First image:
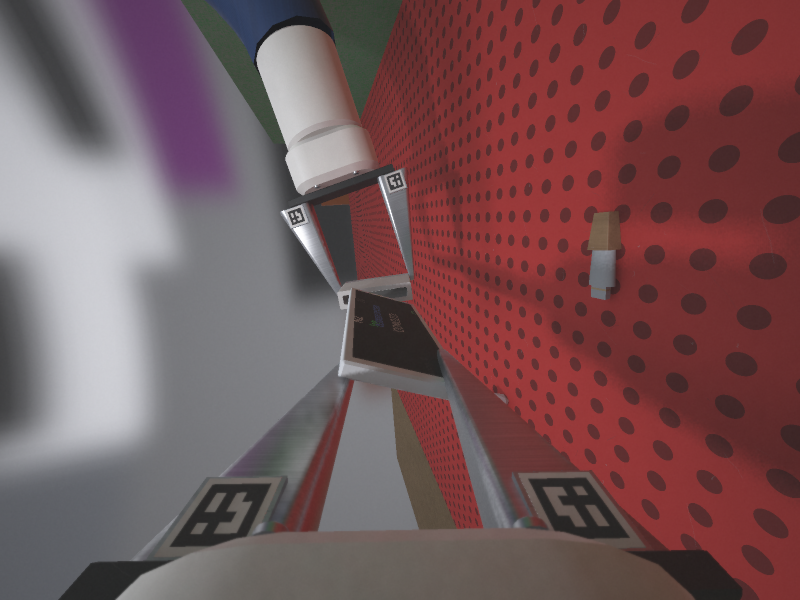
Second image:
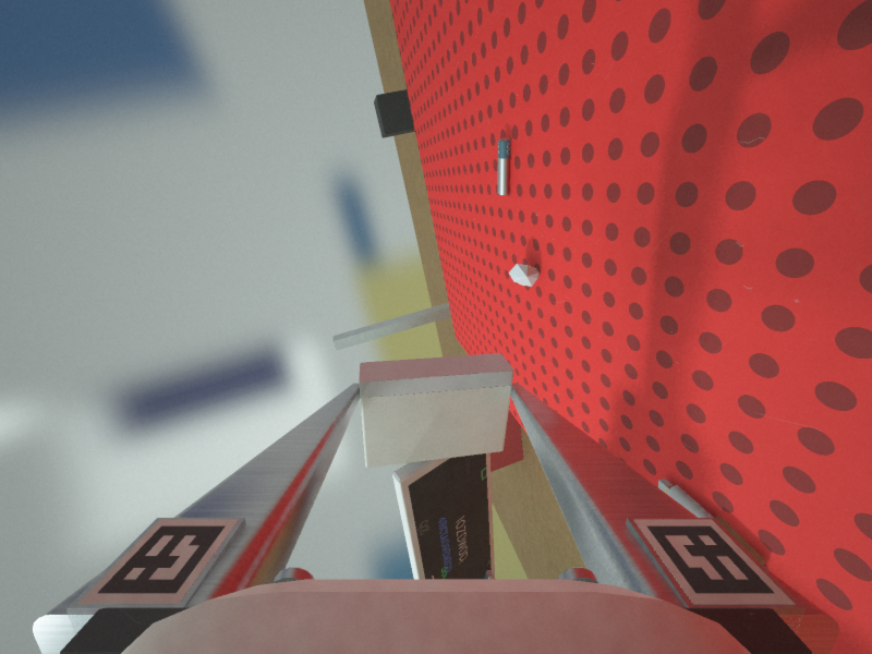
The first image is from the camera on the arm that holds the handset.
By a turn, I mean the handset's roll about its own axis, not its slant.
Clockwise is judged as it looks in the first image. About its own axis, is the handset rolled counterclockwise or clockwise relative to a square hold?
clockwise
